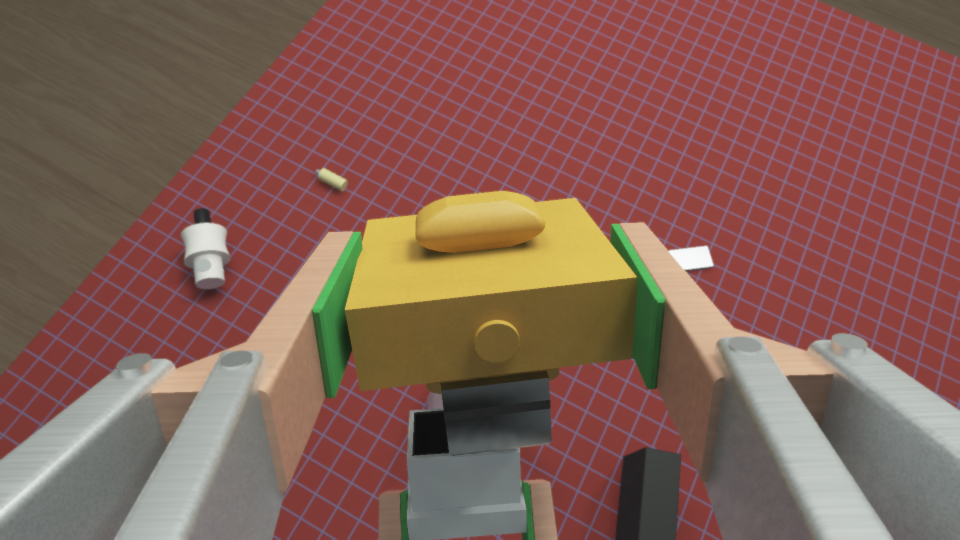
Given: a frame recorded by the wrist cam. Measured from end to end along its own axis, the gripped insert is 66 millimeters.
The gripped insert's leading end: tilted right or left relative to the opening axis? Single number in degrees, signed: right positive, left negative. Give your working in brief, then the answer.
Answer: Leading end at [497, 429]
50 mm back along its center line: [482, 261]
If it were straight, that would be at [493, 260]
The difference has a component of 10.8 px left
At about 4.16 px/mm, that's 10.8 / 4.16 = 2.6 mm
Its rear end leans asin(2.6 / 50) = 3° that way, so its leading end points right
=> 3

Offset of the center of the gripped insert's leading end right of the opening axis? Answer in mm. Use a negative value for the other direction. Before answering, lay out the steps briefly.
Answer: Leading end at [497, 429], opening at [461, 429]
Gap along the axis ≈ 8.7 mm
Pushed straight in, it lands at [498, 454]
Its miss has a component of 35.0 px right
Scale that way ≈ 3.49 px/mm
Offset = 35.0 / 3.49 = 10.0 mm
=> 10.0

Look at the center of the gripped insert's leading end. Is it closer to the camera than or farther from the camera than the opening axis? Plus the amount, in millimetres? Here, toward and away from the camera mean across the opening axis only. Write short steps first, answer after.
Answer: Leading end at [497, 429], opening at [461, 429]
Gap along the axis ≈ 8.7 mm
Pushed straight in, it lands at [498, 454]
Its miss has a component of 26.5 px closer to the camera
Scale that way ≈ 2.28 px/mm
Offset = 26.5 / 2.28 = 11.6 mm
=> closer, 11.6 mm

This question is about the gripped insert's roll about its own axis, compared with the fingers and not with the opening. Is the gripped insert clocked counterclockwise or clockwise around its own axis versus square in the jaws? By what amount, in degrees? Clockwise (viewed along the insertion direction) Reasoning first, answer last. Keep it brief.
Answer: Across its leading end, its midline runs from [450, 434] to [543, 423]
Square in the fingers, that would run from [450, 432] to [543, 426]
So it's rolled about 5° counterclockwise
=> counterclockwise, 5°
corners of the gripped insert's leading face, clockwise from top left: [449, 415], [538, 405], [549, 444], [452, 456]
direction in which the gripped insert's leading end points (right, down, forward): [0.08, 0.91, 0.40]
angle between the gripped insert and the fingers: 90°
